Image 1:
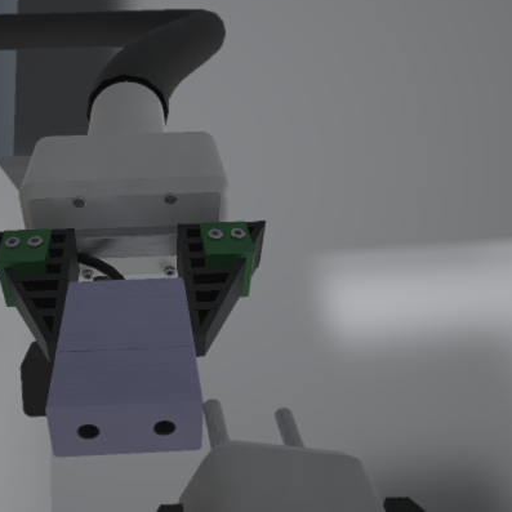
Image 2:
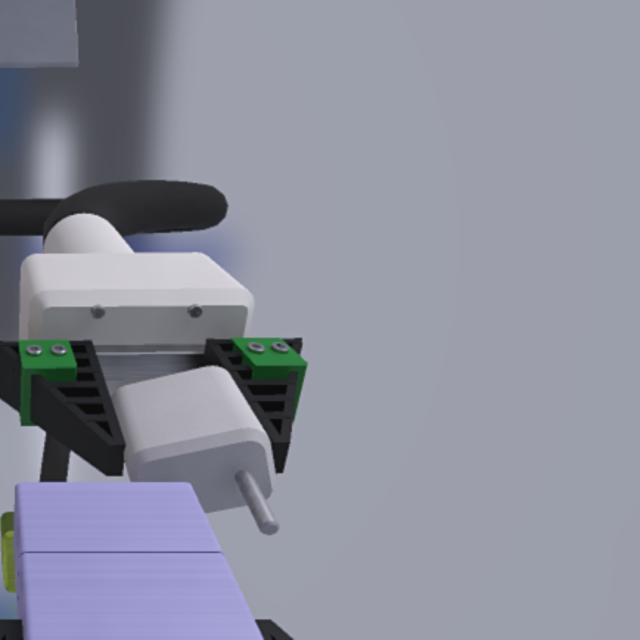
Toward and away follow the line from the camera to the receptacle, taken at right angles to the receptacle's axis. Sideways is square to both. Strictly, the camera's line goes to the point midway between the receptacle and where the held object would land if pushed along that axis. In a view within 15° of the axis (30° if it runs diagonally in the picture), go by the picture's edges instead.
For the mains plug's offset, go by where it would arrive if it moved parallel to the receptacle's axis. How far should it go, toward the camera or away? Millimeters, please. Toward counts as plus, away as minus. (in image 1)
-5 mm
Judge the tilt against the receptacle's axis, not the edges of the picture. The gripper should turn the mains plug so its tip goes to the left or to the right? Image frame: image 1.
So the tip goes to the right.
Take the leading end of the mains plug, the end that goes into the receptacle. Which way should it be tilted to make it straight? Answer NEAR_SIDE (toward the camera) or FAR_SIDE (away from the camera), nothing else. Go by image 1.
FAR_SIDE
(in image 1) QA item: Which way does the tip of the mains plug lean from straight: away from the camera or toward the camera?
The tip leans 3° toward the camera.
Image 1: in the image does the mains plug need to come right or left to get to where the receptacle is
left
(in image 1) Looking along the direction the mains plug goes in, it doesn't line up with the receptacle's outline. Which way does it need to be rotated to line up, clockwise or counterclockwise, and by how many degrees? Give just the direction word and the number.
counterclockwise 18
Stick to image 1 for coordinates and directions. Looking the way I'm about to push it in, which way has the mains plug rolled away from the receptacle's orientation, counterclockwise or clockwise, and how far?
Clockwise, 18°.
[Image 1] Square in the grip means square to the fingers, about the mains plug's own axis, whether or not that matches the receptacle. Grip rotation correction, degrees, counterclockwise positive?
+19°
